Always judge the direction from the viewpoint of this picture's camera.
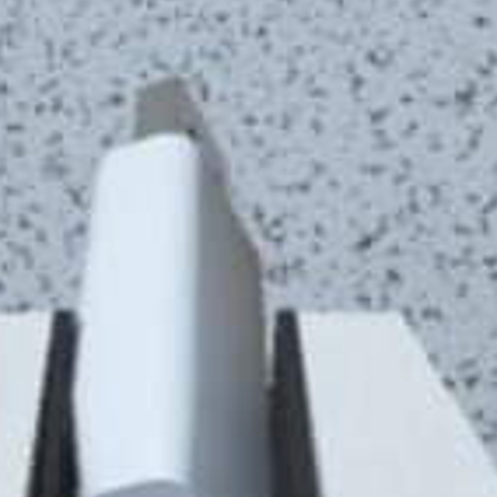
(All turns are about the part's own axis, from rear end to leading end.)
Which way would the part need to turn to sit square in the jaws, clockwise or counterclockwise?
Clockwise
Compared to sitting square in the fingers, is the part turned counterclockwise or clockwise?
Counterclockwise
